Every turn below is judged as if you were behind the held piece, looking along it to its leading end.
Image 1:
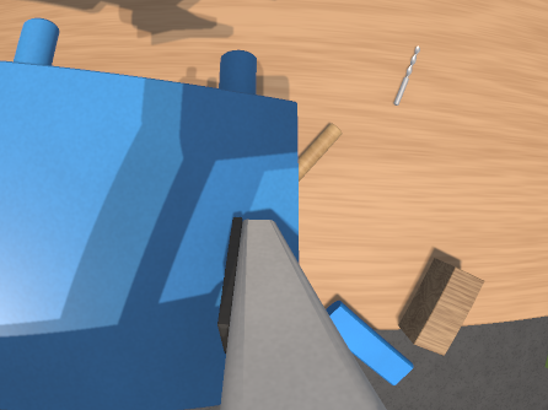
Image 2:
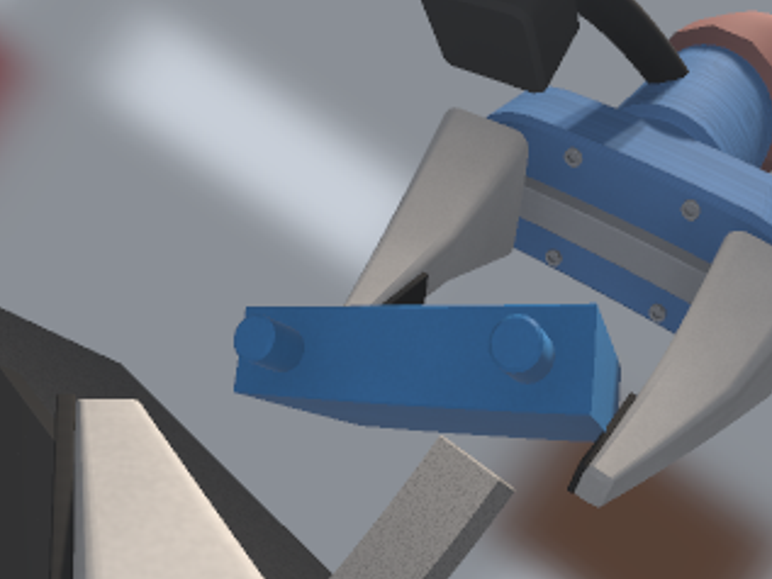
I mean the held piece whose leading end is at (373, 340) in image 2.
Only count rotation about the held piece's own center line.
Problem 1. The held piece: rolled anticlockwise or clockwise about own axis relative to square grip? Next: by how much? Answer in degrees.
28° clockwise
